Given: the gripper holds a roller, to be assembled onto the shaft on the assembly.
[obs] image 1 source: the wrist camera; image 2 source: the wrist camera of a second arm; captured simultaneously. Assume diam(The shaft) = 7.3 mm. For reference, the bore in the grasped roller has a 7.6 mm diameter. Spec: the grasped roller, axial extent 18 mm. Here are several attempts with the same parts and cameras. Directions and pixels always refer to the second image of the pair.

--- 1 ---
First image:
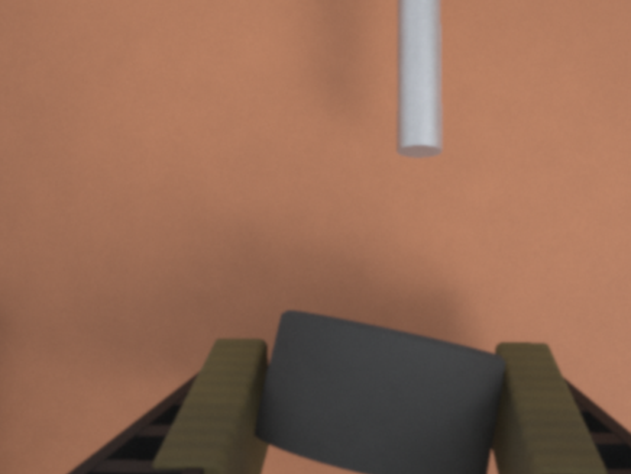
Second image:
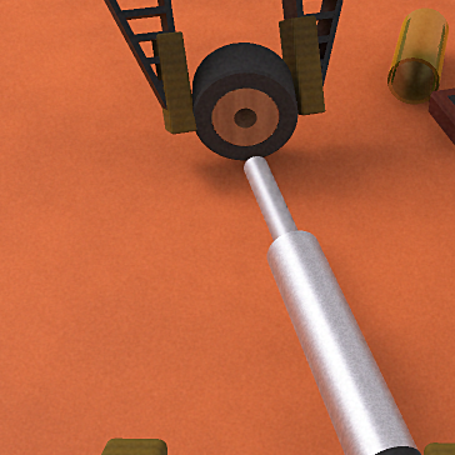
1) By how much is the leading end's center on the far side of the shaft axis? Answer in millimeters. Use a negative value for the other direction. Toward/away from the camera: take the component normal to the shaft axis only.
2.7

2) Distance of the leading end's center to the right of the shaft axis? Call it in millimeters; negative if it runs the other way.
3.3

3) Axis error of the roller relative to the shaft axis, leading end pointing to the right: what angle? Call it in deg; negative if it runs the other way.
-11

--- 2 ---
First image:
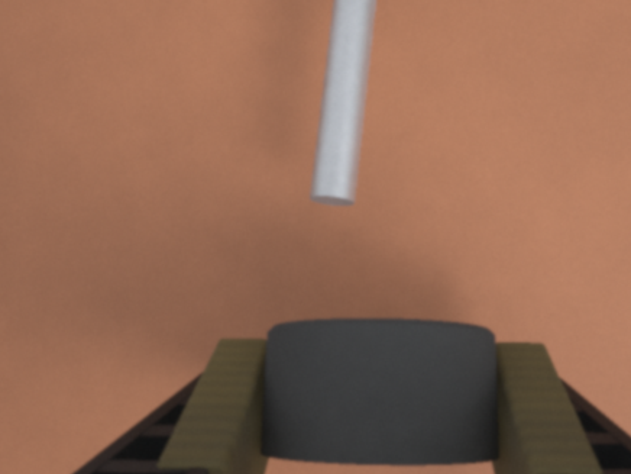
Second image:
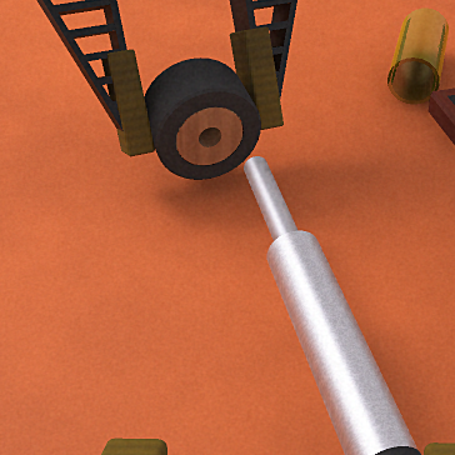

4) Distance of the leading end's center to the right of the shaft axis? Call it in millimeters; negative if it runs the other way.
-9.5

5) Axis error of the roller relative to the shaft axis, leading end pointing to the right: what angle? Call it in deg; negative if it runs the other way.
4

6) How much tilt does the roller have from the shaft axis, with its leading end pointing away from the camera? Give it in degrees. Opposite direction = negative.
5

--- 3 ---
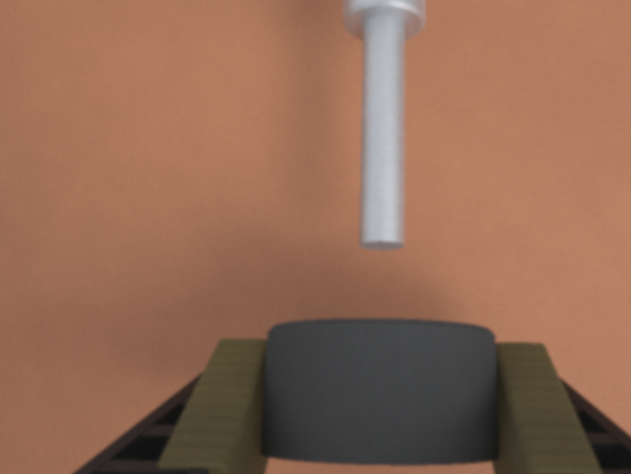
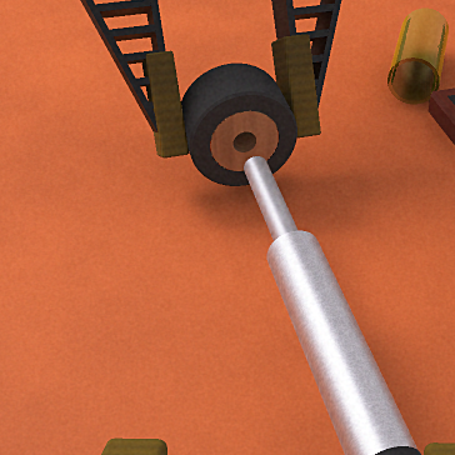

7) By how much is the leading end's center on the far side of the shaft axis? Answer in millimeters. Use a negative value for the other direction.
0.0

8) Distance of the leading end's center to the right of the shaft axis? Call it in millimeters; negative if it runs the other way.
0.0

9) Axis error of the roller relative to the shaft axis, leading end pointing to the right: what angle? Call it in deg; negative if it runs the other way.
0

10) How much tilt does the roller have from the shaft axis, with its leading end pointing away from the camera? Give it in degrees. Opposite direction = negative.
0
